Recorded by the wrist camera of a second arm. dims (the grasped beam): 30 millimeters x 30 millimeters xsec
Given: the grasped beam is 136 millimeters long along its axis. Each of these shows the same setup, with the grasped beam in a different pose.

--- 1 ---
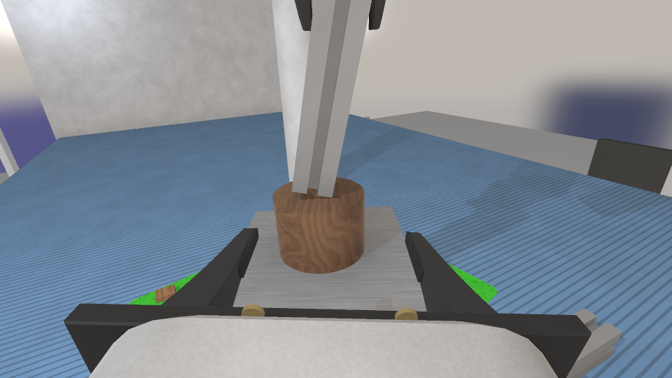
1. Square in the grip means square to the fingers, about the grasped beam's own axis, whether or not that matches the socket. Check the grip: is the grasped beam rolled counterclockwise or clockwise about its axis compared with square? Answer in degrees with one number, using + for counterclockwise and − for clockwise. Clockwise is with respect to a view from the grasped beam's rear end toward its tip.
-19.3
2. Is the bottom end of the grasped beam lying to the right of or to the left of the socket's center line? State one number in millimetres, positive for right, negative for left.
-5.3
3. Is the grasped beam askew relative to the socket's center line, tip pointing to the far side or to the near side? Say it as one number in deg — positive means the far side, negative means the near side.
9.5
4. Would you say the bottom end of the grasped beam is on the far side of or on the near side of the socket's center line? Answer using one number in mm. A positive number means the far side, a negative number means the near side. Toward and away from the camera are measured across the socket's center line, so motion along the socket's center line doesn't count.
0.7
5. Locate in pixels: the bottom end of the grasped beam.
(313, 184)
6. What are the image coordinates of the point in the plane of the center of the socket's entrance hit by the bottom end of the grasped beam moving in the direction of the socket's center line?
(313, 190)

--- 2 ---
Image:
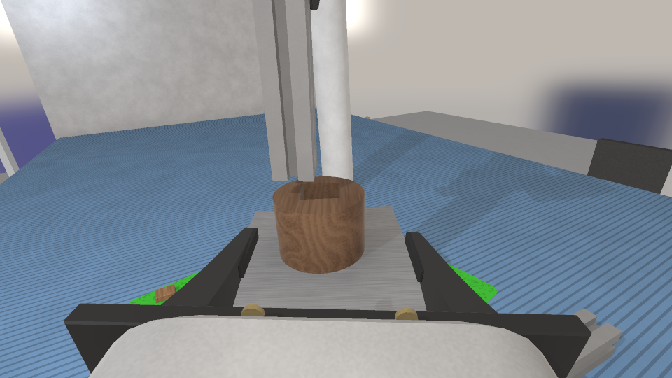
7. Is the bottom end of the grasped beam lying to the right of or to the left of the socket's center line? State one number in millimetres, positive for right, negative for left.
-17.8
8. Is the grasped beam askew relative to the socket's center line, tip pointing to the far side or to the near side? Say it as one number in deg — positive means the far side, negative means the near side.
3.3
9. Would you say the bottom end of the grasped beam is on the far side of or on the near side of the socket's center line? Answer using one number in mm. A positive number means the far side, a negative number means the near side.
3.1
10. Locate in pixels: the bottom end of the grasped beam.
(296, 173)
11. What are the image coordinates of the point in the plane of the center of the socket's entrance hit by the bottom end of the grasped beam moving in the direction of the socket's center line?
(297, 190)
